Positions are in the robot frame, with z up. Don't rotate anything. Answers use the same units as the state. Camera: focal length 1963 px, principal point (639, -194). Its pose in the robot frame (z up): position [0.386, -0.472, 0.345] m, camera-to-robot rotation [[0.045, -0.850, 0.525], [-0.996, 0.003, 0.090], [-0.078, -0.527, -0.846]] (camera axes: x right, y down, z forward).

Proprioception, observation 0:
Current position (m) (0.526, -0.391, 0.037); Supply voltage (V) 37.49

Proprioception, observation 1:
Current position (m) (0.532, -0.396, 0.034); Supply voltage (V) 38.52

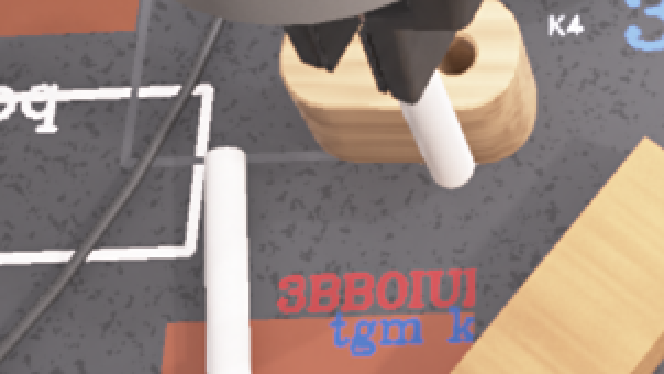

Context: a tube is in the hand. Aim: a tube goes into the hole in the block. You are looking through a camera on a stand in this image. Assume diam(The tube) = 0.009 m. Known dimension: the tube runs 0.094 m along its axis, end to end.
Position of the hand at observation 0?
(0.526, -0.391, 0.037)
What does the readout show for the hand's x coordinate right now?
0.532
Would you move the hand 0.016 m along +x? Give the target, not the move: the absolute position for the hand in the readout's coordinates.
(0.548, -0.396, 0.034)
